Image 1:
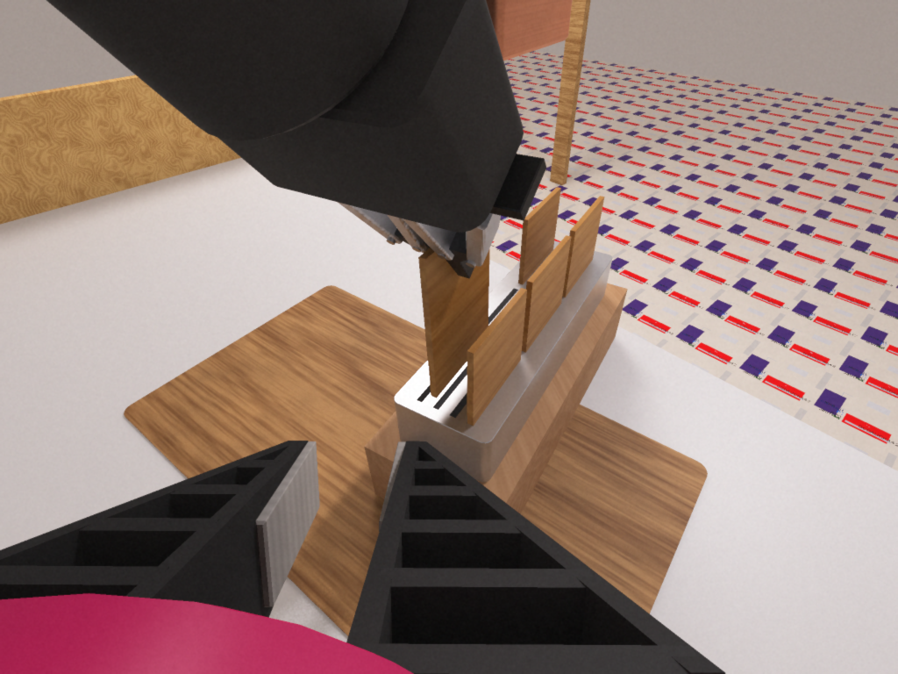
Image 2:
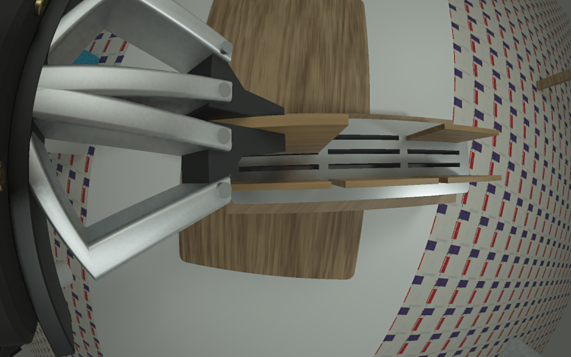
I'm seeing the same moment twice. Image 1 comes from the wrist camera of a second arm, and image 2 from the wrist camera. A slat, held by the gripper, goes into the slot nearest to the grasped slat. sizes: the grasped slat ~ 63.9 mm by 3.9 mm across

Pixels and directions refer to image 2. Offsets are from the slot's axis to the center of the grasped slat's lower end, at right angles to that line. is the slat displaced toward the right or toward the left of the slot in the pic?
toward the left
